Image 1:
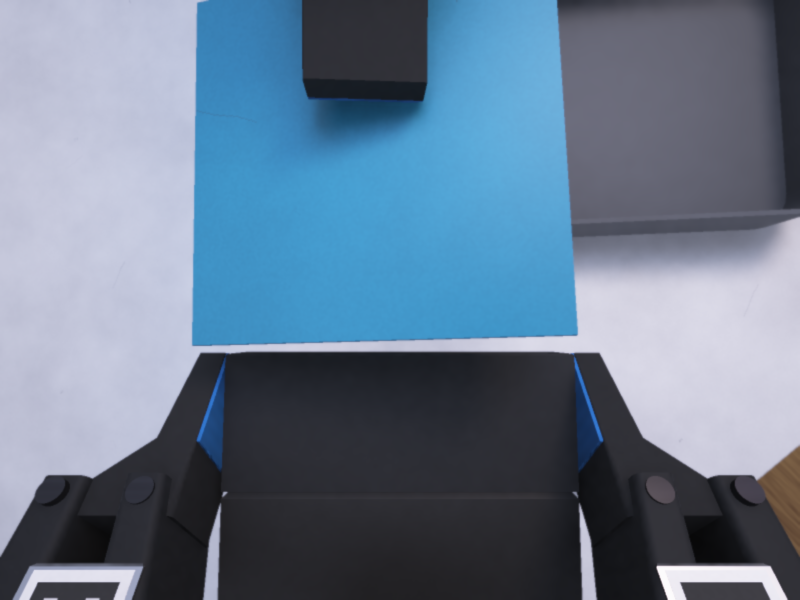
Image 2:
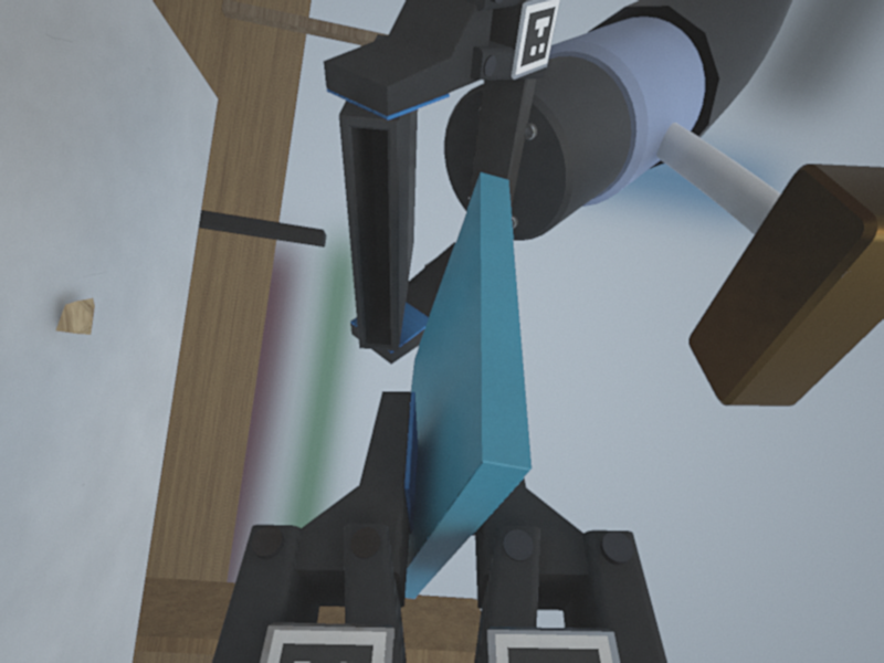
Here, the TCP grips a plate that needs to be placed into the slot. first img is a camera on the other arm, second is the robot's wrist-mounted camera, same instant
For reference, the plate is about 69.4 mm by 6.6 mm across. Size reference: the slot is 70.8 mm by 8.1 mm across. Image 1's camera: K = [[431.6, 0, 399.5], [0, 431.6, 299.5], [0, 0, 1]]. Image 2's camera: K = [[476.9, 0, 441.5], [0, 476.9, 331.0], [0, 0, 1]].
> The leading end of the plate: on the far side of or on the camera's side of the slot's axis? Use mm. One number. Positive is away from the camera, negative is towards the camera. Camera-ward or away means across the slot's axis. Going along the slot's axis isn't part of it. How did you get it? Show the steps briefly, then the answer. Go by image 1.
Image 1: leading end at (373, 341), slot at (400, 352)
Image 2: leading end at (452, 285), slot at (374, 259)
Let g be the gap along the axis, d the offset away from image 1's camera, and s the offset to the right in image 1
s ≈ -5.5 mm
In image 1 it looks 2.0 mm out along the axis: 1.0 g + 0.04 d = 2.0
In image 2 it looks 22.4 mm across the axis (right is positive): -0.97 d - 0.24 s = 22.4
Solving: g = 2.9 mm, d = -21.7 mm
Answer: -21.7
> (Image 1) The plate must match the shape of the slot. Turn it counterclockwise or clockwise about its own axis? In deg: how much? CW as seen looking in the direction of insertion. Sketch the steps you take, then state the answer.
Across its leading end, its midline runs from (203, 345) to (574, 335)
Matched to the slot, that would run from (182, 346) to (563, 335)
So it's rolled about 11° clockwise
Answer: Counterclockwise, 11°
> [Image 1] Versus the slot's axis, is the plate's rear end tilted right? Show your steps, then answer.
Leading end at (373, 341)
30 mm back along its center line: (369, 181)
If it were straight, that would be at (373, 181)
The difference has a component of 4.4 px left
At about 5.31 px/mm, that's 4.4 / 5.31 = 0.8 mm
Its rear end leans asin(0.8 / 30) = 2° that way, so its leading end points right
Answer: No
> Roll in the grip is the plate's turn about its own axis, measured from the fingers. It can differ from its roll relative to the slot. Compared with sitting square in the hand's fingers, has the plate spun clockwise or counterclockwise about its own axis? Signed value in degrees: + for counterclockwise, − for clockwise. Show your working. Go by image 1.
Across its leading end, its midline runs from (203, 345) to (574, 335)
Square in the fingers, that would run from (177, 346) to (558, 336)
So it's rolled about 14° clockwise
Answer: -14
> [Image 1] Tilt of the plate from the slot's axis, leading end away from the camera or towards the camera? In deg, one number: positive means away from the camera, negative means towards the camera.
0
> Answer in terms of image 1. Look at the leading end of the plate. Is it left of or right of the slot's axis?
Left
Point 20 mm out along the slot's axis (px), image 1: (400, 267)
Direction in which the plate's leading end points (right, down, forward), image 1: [0.03, 1.00, -0.09]
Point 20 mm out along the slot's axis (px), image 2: (363, 309)
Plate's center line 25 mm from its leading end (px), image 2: (448, 355)
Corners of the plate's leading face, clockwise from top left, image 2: (480, 171), (508, 179), (433, 362), (414, 358)
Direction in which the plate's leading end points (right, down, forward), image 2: [0.05, -0.74, 0.67]
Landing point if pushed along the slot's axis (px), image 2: (452, 279)
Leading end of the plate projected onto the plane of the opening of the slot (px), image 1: (373, 357)
